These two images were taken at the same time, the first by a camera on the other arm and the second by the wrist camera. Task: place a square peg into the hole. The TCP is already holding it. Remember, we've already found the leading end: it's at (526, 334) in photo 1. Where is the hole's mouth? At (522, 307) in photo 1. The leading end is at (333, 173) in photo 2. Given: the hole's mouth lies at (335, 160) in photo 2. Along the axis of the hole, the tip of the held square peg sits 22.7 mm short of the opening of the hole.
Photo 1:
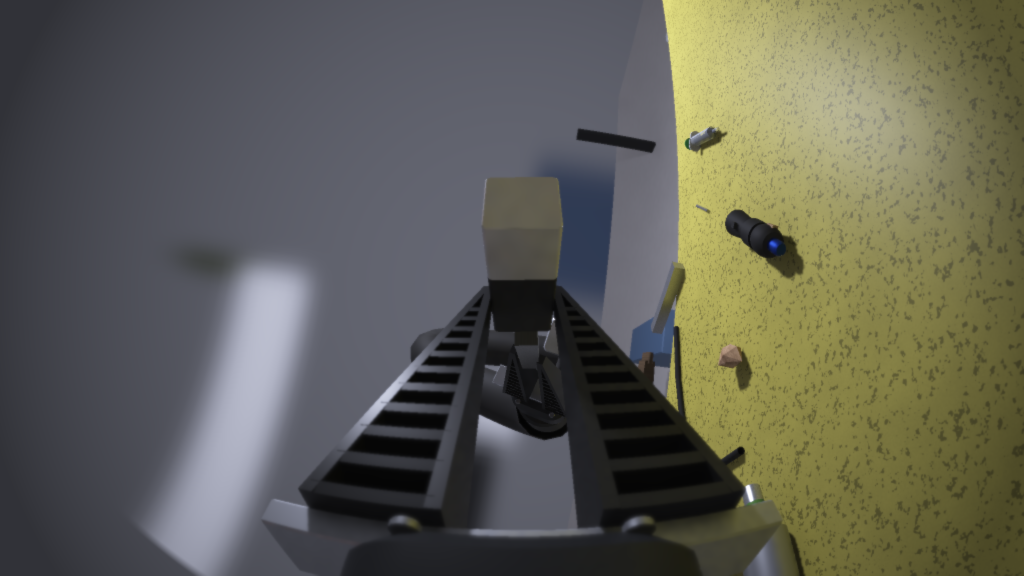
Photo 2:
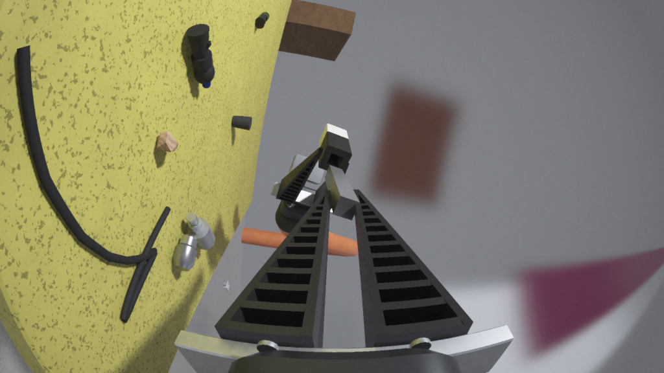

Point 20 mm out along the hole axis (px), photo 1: (522, 328)
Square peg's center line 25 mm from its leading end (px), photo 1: (527, 344)
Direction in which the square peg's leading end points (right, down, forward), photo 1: [-0.07, -0.34, -0.94]
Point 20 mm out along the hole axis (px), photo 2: (335, 170)
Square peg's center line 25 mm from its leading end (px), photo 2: (336, 180)
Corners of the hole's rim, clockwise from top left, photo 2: (331, 153), (343, 157), (338, 168), (326, 163)
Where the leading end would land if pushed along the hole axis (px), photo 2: (332, 161)
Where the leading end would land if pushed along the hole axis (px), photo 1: (526, 310)

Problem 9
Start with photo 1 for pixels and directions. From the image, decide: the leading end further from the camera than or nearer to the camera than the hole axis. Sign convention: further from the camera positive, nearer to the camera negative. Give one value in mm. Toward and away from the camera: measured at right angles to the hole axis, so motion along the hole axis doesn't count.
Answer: -2

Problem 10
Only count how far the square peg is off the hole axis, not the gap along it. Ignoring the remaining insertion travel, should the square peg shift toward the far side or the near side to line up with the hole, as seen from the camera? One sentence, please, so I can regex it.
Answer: It should shift toward the far side.

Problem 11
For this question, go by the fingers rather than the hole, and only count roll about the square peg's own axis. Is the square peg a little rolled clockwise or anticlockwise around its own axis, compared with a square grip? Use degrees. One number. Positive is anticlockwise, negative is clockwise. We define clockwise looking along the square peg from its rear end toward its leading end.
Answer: -23

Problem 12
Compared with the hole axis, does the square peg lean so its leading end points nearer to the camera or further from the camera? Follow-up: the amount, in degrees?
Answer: Nearer, 15 degrees

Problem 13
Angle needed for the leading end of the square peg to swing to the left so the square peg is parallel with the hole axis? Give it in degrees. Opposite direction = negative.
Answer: -3
